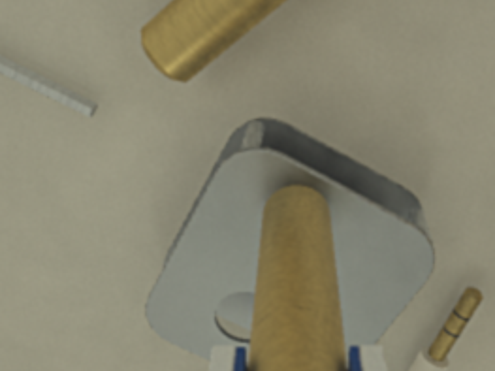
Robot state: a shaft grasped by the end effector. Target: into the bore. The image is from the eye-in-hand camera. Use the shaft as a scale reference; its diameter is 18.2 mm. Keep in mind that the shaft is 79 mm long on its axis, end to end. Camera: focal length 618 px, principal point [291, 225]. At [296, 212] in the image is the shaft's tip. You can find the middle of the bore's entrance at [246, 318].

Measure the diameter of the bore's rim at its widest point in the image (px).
64 px

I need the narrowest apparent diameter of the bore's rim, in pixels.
51 px

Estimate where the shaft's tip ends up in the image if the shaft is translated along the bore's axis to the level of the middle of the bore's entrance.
[296, 209]

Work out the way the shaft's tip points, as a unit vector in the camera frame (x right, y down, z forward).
[0.00, -0.47, 0.88]

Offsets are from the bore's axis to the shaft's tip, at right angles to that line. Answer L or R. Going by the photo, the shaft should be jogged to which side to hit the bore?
L

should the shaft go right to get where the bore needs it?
no

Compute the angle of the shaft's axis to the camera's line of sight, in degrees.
27°

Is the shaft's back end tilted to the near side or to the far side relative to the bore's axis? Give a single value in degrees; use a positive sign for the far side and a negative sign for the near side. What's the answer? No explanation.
-1

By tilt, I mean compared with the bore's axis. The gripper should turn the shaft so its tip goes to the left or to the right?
So the tip goes to the right.

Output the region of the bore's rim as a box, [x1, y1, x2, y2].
[214, 291, 278, 343]

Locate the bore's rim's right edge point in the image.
[278, 322]

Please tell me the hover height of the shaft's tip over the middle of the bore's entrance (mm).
1.9 mm

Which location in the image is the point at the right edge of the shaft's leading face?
[322, 216]

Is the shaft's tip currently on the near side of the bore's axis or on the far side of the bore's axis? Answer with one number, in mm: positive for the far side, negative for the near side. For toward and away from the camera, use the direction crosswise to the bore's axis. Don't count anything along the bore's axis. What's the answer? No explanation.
-39.3

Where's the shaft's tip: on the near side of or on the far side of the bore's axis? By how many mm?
near side, 39.3 mm
